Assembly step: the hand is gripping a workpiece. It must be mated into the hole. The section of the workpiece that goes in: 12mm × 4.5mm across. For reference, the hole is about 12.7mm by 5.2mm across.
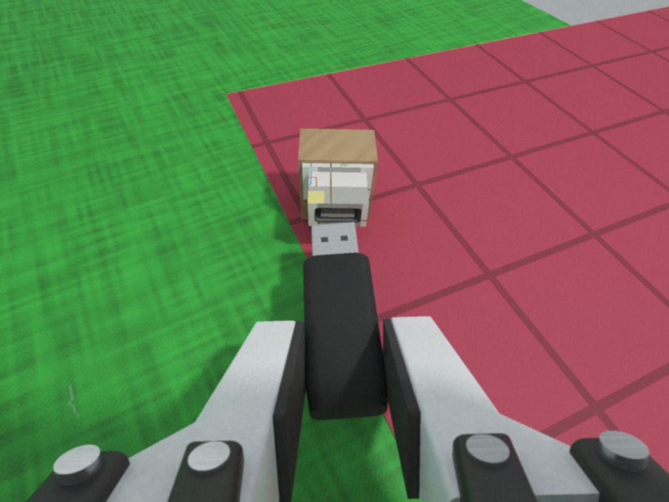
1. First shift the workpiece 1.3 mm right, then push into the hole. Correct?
No. Swing the workpiece's rear end 3° left, pivoting on its tip. Roll it 4° clockwise, as seen from its rear end. Then make that move, and slide it straight in.
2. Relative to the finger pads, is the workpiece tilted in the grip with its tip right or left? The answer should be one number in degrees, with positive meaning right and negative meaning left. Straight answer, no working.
-3
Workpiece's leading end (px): [333, 228]
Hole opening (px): [337, 215]
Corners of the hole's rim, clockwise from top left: [315, 208], [360, 209], [359, 221], [315, 221]
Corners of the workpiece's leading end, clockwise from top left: [311, 224], [354, 221], [354, 232], [312, 235]
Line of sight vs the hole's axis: 47°
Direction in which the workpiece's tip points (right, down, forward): [-0.06, -0.79, 0.61]
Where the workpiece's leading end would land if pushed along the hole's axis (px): [333, 215]
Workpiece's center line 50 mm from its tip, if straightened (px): [335, 413]
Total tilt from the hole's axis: 3°
